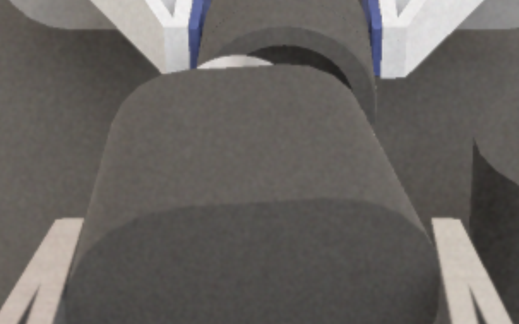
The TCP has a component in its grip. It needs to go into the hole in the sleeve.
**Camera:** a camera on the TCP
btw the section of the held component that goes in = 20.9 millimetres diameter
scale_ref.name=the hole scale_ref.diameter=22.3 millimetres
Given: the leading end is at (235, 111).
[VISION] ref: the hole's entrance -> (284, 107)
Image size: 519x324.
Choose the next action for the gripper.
Swing the component's rear end 6° left, pivoting on its leading end. Shift the component 8 mm right. Then guide it straight in.
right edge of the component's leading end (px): (298, 111)
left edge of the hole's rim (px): (214, 103)
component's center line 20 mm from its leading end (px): (243, 185)
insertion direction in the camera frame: [0.00, -0.44, 0.90]
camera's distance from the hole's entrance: 17.8 cm
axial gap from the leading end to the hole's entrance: 3 mm
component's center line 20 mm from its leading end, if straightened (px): (228, 185)
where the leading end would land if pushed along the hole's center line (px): (236, 102)
